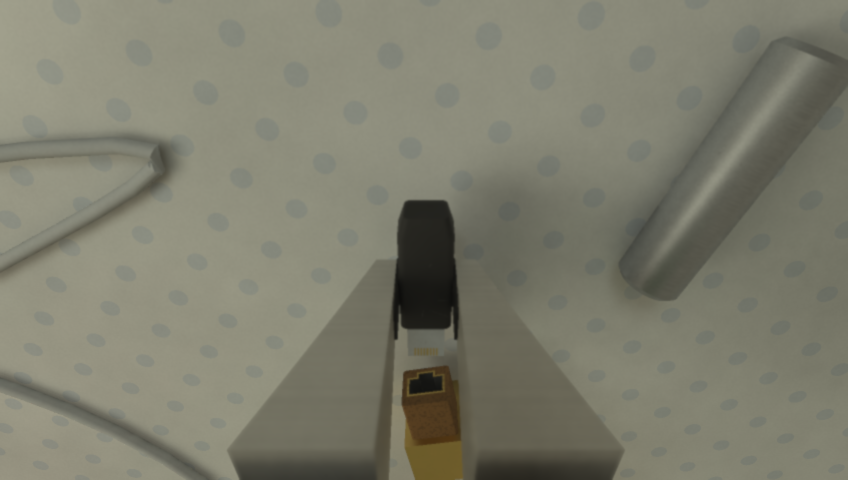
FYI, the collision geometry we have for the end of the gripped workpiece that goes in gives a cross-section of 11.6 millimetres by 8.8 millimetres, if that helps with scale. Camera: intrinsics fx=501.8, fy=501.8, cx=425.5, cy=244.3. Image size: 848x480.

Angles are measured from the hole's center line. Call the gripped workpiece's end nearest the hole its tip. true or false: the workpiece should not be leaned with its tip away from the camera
true

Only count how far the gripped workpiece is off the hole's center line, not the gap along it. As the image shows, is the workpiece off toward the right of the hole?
Yes

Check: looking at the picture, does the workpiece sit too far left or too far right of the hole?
Too far right

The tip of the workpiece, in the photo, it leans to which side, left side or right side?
left

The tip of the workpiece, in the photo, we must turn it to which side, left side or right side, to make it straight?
right

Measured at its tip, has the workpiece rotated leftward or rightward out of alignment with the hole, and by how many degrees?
Leftward, 10°
